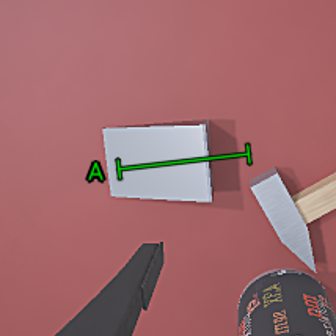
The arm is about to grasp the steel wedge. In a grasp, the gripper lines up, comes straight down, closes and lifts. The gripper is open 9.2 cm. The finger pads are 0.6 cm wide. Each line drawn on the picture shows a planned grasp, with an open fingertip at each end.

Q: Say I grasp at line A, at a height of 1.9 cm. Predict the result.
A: It slips out of the fingers as they lift.
